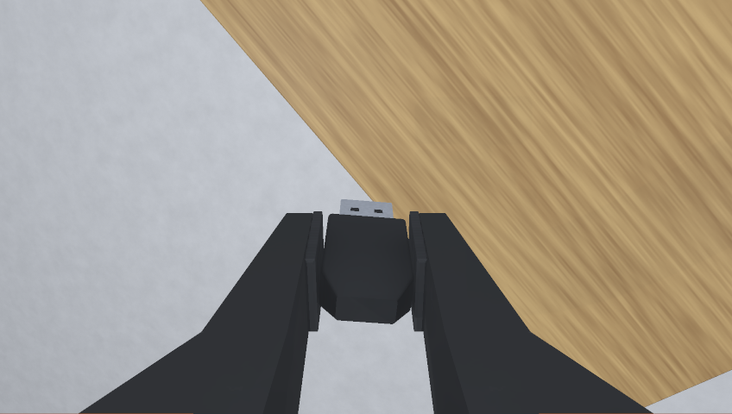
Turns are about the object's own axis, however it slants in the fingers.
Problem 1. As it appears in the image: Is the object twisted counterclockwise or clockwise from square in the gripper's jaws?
clockwise
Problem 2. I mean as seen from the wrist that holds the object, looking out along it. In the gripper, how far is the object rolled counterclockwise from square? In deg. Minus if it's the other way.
-5
